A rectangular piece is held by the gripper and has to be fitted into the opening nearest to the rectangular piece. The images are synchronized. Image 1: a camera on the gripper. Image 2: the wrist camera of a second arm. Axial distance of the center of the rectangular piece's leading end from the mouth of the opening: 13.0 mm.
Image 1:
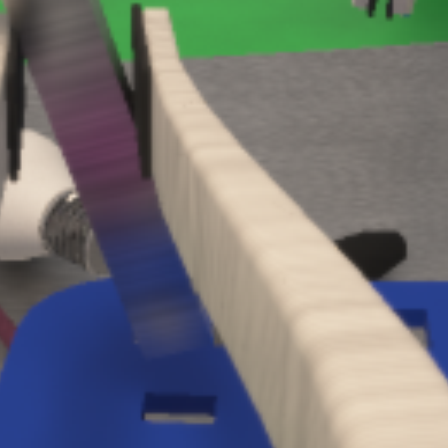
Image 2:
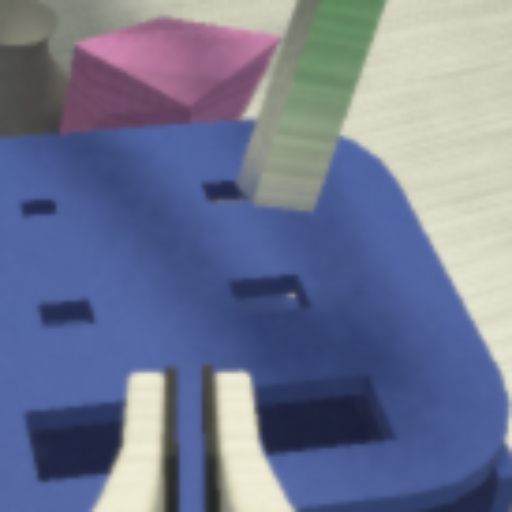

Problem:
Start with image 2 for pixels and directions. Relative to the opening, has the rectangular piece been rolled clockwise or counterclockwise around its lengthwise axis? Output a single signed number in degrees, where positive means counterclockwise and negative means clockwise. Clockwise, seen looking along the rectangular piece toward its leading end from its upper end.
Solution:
+4
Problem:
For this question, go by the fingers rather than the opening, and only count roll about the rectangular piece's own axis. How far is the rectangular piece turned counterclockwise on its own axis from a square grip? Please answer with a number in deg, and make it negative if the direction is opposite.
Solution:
-3
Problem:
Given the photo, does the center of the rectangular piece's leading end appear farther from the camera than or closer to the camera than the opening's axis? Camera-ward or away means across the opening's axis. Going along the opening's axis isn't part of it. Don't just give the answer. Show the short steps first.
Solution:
Image 2: leading end at x=274, y=197, opening at x=269, y=293
Image 1: leading end at x=178, y=337, opening at x=179, y=408
Let g be the gap along the axis, d the offset away from image 2's camera, and s the offset to the right in image 2
s ≈ -1.1 mm
In image 2 it looks 11.8 mm out along the axis: 0.76 g + 0.65 d = 11.8
In image 1 it looks 8.8 mm out along the axis: 0.82 g - 0.52 d + 0.24 s = 8.8
Solving: g = 13.0 mm, d = 3.0 mm
Answer: farther
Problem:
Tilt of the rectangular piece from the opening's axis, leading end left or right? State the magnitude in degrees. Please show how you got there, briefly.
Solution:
Leading end at x=274, y=197
20 mm back along its center line: x=324, y=49
If it were straight, that would be at x=292, y=63
The difference has a component of 30.2 px right
At about 8.43 px/mm, that's 30.2 / 8.43 = 3.6 mm
Its upper end leans asin(3.6 / 20) = 10° that way, so its leading end points left
Answer: 10° left
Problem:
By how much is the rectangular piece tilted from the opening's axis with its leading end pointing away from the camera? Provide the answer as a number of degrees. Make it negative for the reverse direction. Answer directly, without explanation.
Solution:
-17
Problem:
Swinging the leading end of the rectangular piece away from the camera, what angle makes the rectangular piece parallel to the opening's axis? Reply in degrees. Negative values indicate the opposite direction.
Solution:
+17
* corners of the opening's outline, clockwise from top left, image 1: x=145, y=392, x=216, y=396, x=214, y=424, x=140, y=420
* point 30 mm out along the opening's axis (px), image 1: x=183, y=202
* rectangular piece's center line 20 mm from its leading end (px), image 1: x=131, y=213
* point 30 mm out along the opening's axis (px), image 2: x=296, y=99
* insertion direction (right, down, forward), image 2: [-0.06, 0.81, 0.58]
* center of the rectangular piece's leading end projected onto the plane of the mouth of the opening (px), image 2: x=263, y=277
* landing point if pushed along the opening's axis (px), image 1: x=176, y=422
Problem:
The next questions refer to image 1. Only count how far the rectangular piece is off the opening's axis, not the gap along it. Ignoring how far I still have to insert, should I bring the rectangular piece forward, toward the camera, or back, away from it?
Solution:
I should bring it back.
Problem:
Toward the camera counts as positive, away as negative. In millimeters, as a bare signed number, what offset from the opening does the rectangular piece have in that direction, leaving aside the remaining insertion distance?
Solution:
3.2
